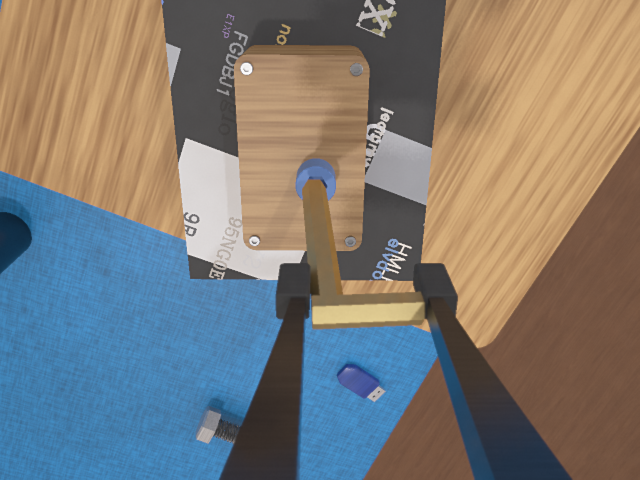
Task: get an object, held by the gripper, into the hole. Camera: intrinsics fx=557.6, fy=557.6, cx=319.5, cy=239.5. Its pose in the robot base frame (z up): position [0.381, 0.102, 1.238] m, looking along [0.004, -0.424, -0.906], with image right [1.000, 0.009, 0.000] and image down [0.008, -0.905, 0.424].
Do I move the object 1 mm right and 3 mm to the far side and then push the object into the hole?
Not yet. Tilt the object's rear end 4.0 deg left and 7.7 deg to the near side, pivoting on its tip. Then make that move, and slide it straight in.
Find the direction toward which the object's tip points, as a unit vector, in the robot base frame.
[-0.07, 0.13, -0.99]
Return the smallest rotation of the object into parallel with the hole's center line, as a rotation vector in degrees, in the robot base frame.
[-8, -4, 0]
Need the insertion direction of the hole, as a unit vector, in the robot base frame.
[0.00, 0.00, -1.00]
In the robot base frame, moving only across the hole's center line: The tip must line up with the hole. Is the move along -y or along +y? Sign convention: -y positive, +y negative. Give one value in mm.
3
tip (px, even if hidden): (313, 188)
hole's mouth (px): (315, 186)
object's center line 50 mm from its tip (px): (322, 257)
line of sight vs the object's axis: 27.8 deg
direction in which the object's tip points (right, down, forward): [-0.07, -0.54, 0.84]
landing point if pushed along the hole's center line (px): (314, 179)
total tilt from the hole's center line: 8.7 deg
